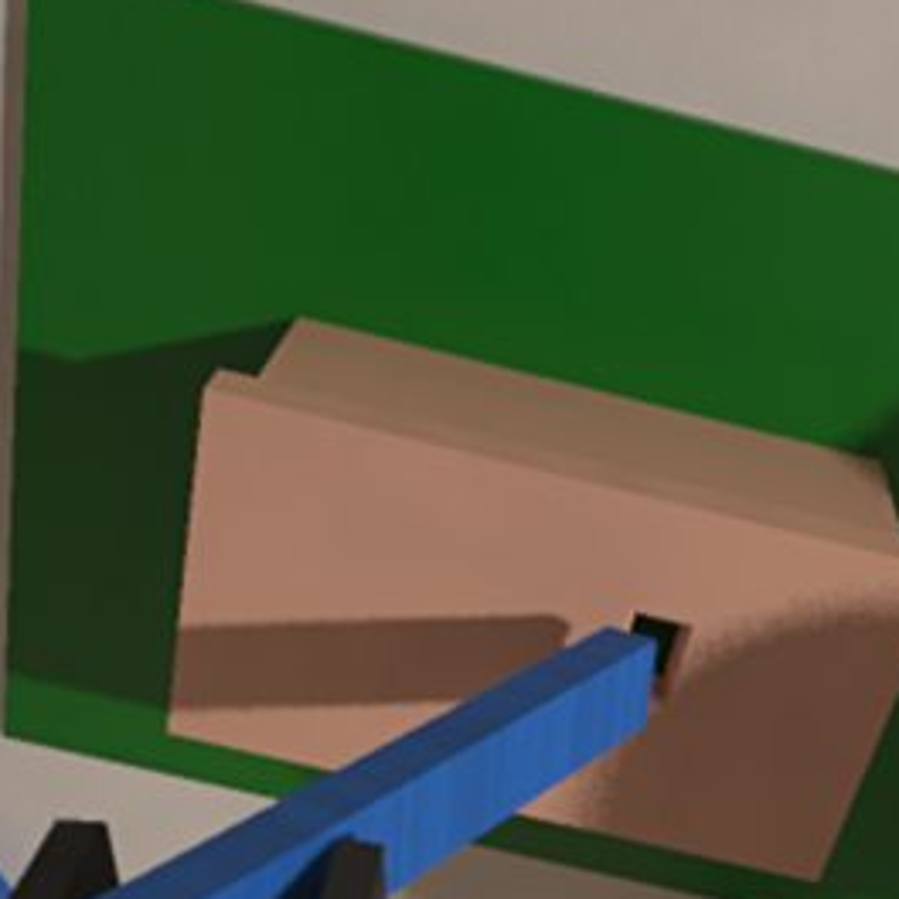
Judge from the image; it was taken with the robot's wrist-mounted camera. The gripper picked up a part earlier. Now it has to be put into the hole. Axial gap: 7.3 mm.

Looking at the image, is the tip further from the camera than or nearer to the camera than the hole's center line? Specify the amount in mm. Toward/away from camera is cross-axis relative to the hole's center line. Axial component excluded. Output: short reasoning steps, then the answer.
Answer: Tip at [629, 674], hole at [649, 659]
Gap along the axis ≈ 7.3 mm
Pushed straight in, it lands at [630, 643]
Its miss has a component of 15.4 px nearer to the camera
Scale that way ≈ 7.36 px/mm
Offset = 15.4 / 7.36 = 2.1 mm
=> nearer, 2.1 mm
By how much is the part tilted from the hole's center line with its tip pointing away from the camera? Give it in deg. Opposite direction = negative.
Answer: 10
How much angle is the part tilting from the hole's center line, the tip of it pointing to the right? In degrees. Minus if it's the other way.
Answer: 28
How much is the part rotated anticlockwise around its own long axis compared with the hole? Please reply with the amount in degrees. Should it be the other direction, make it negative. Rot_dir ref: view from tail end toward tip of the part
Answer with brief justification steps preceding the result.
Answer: Across its tip, its midline runs from [625, 712] to [633, 635]
Matched to the hole, that would run from [618, 709] to [640, 638]
So it's rolled about 11° anticlockwise
=> 11
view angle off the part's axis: 35 degrees
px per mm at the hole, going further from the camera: 7.3
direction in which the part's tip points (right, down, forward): [0.54, -0.33, 0.78]
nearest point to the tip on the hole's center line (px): [648, 690]
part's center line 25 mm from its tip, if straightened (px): [622, 801]
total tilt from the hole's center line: 30 degrees
